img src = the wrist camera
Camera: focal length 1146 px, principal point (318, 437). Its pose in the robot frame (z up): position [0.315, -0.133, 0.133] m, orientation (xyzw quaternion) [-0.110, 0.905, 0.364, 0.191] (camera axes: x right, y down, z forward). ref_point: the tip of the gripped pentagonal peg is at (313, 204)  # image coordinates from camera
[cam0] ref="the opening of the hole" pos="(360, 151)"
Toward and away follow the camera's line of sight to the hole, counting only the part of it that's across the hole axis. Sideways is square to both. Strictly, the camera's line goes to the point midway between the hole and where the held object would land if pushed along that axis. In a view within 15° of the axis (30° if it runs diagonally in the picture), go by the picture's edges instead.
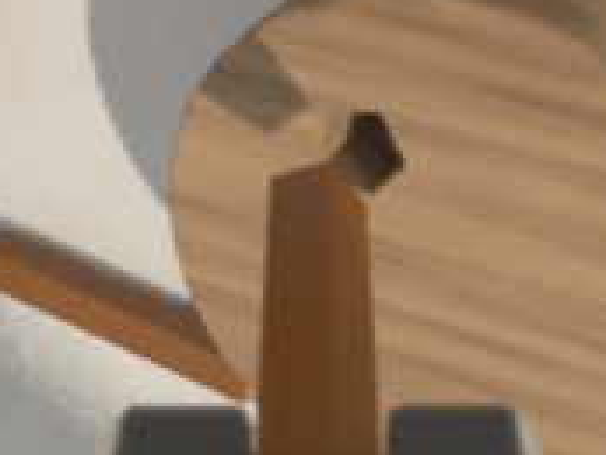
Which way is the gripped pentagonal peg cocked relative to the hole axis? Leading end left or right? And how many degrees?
left, 20°
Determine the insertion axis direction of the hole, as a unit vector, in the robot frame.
[0.00, 0.00, -1.00]
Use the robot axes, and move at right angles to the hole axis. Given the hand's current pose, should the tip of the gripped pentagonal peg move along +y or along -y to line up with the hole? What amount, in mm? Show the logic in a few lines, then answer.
Move right ≈ 0.0 mm, along [-0.85, 0.52, 0.00]
Move to the far side ≈ 0.8 mm, along [0.52, 0.85, 0.00]
y: 0.0 × 0.52 + 0.8 × 0.85 = 0.7 mm
Answer: +y, 0.7 mm
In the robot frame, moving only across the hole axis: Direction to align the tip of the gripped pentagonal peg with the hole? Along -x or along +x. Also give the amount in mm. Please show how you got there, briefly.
Move right ≈ 0.0 mm, along [-0.85, 0.52, 0.00]
Move to the far side ≈ 0.8 mm, along [0.52, 0.85, 0.00]
x: 0.0 × -0.85 + 0.8 × 0.52 = 0.4 mm
Answer: +x, 0.4 mm
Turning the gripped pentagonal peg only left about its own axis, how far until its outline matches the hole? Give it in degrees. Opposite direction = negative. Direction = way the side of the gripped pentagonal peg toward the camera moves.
-4
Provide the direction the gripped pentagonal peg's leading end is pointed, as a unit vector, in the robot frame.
[0.42, 0.03, -0.91]
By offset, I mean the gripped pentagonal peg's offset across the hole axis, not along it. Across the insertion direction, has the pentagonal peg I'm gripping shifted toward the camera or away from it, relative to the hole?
It has shifted toward the camera.
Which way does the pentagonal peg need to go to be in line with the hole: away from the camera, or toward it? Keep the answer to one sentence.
It needs to go away from the camera.
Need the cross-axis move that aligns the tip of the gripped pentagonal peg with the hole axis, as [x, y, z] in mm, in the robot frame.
[0.4, 0.6, 0.0]
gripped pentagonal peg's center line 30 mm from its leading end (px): (312, 393)
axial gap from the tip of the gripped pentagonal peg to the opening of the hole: 13.2 mm
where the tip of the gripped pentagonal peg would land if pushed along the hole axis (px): (364, 147)
